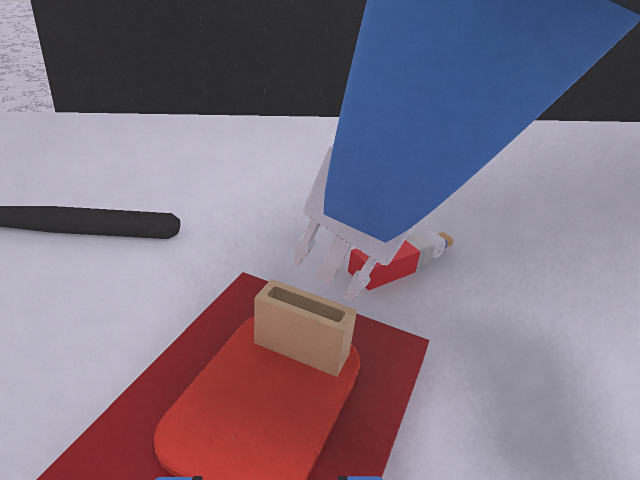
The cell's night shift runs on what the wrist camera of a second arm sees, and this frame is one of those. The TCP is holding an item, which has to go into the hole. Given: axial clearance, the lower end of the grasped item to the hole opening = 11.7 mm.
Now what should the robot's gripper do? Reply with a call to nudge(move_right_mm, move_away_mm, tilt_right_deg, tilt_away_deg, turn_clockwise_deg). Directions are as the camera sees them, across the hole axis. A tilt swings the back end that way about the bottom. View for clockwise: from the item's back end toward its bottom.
nudge(-4.8, 0.8, -15, 7, -3)
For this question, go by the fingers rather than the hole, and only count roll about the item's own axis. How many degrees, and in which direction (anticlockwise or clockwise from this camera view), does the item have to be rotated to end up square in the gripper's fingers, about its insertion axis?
14°, anticlockwise
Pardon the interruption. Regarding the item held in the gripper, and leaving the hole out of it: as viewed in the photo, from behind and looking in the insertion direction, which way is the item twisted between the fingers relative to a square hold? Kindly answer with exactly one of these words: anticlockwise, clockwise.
clockwise
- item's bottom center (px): [324, 277]
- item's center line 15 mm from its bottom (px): [342, 243]
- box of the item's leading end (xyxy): [291, 254, 357, 302]
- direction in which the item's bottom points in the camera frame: [-0.34, 0.70, 0.63]
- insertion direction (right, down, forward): [-0.09, 0.82, 0.56]
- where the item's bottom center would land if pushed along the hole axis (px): [320, 307]
